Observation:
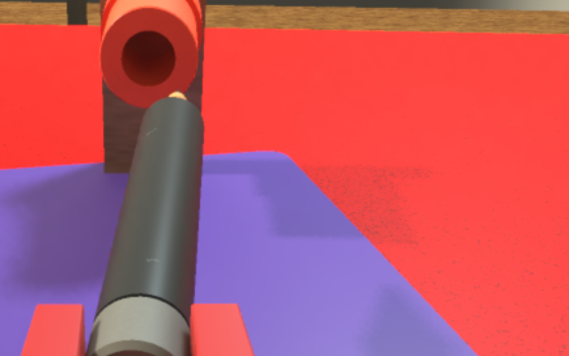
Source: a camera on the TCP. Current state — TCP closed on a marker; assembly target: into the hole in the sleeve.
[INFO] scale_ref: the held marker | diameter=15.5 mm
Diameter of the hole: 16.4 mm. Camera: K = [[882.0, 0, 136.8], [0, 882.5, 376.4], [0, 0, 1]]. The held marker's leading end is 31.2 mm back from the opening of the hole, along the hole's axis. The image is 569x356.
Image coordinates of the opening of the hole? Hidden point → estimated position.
x=148, y=59
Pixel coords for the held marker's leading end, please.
x=178, y=92
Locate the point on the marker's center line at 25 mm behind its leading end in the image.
x=173, y=122
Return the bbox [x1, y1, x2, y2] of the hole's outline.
[121, 30, 175, 86]
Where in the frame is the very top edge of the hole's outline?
x=148, y=30
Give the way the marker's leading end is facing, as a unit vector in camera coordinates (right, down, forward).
[0.08, -0.56, 0.82]
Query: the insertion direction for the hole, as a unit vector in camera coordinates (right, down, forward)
[0.04, -0.56, 0.83]
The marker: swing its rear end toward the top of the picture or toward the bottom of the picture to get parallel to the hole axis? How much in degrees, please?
0°
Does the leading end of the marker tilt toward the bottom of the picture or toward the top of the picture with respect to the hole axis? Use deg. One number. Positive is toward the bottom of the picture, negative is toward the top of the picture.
0
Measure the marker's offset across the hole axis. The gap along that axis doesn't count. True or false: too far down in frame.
True
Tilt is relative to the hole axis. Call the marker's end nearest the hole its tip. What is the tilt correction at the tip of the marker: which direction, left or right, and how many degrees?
Left, 3°
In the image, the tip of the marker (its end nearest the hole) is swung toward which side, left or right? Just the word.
right
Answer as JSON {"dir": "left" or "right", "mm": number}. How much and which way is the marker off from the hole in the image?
{"dir": "right", "mm": 9.0}
